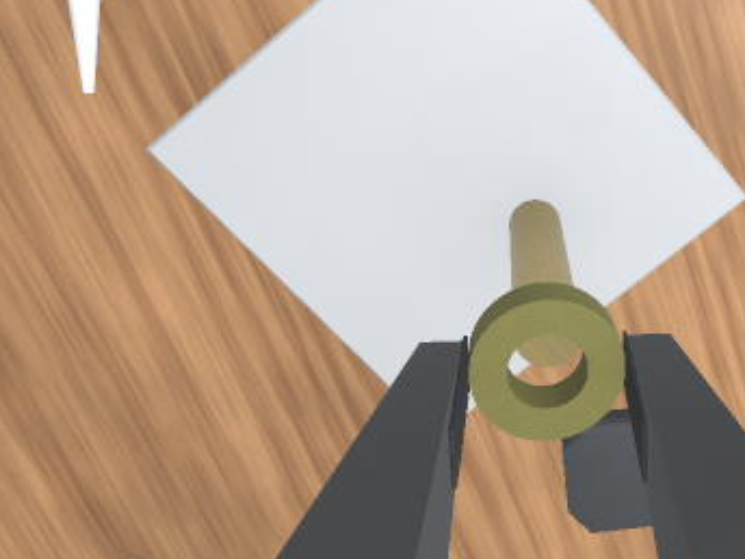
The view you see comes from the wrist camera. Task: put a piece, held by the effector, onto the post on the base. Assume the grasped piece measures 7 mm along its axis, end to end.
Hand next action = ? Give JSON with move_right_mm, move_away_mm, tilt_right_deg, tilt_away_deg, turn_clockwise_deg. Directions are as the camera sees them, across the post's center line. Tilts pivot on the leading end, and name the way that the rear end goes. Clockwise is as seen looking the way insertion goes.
{"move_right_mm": 1.1, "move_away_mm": -0.4, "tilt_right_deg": -2, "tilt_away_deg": 0, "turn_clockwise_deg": 0}
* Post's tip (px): (548, 336)
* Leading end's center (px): (543, 350)
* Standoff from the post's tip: 4.0 mm
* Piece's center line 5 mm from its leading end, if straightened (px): (545, 366)
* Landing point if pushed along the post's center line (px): (542, 339)
